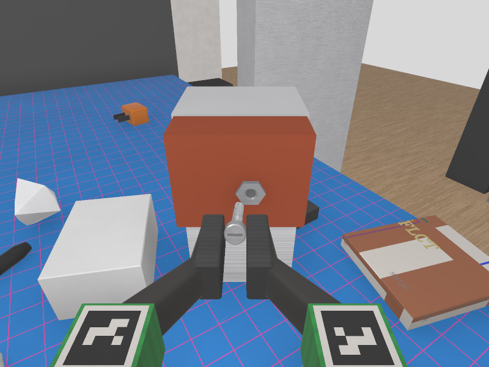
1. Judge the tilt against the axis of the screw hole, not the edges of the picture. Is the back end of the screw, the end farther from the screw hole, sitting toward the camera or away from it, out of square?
Toward the camera
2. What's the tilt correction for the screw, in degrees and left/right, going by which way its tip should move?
2° left
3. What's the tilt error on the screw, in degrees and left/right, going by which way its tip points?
2° right
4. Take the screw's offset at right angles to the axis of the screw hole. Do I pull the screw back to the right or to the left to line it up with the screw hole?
right
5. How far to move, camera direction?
5.6 mm toward the camera.
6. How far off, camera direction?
5.6 mm too far from the camera.
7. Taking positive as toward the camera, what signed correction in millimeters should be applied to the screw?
+5.6 mm
